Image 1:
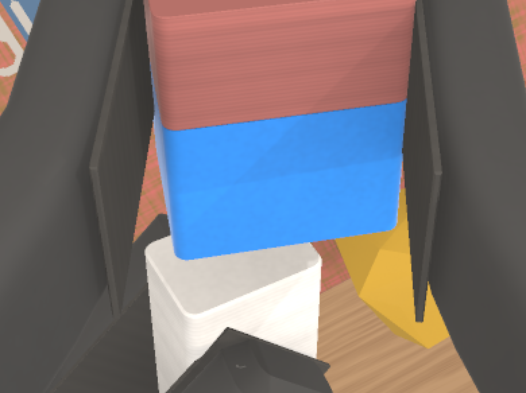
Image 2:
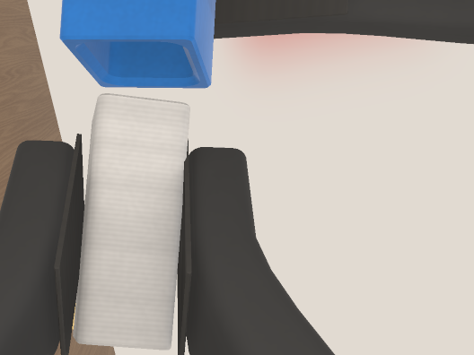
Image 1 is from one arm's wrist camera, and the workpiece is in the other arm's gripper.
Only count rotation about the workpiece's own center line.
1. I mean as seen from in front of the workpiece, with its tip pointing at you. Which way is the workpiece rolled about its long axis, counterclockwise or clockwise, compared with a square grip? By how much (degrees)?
Counterclockwise, 7°
